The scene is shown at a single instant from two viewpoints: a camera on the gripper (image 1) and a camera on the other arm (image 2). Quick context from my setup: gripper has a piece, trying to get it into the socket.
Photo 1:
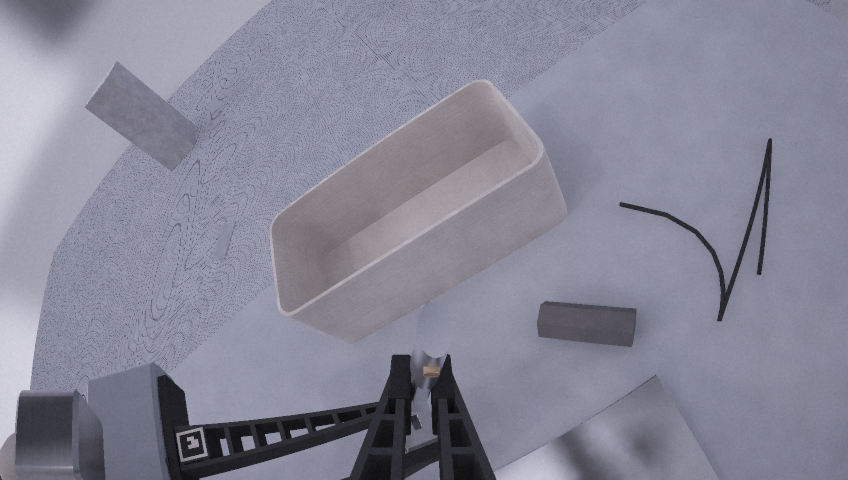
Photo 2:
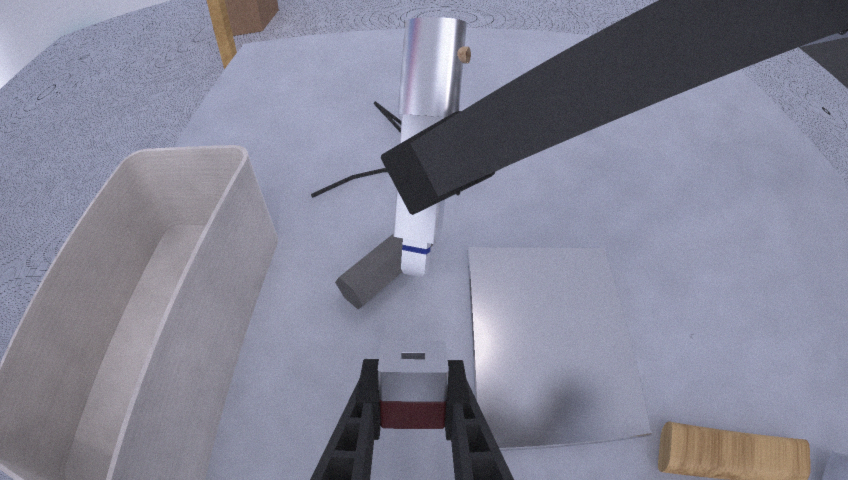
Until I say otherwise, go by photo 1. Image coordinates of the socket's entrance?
(415, 422)
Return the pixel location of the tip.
(414, 404)
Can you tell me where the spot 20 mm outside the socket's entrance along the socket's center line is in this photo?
(414, 409)
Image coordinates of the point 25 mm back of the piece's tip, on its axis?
(420, 383)
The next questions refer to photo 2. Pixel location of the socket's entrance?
(413, 355)
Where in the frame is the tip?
(414, 274)
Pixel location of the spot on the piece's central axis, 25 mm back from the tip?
(421, 182)
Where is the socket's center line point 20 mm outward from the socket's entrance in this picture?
(413, 296)
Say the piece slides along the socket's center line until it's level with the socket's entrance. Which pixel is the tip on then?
(413, 355)
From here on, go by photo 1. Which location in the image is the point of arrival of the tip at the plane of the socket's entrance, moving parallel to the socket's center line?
(415, 422)
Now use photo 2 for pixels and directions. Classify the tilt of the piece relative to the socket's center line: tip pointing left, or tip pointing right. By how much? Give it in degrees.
4 deg left
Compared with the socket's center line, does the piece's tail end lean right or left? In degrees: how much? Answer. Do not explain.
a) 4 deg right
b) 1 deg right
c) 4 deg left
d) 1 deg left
a
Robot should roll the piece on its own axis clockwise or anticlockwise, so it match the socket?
anticlockwise
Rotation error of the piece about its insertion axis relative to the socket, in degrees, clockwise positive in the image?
+22
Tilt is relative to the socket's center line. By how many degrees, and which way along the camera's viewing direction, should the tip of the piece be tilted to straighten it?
5° away from the camera
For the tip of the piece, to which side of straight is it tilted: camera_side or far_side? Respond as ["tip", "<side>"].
["tip", "camera_side"]
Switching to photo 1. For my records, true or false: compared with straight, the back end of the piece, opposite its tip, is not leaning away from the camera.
True
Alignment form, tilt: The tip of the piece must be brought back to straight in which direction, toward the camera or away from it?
The tip must be brought back 2° toward the camera.
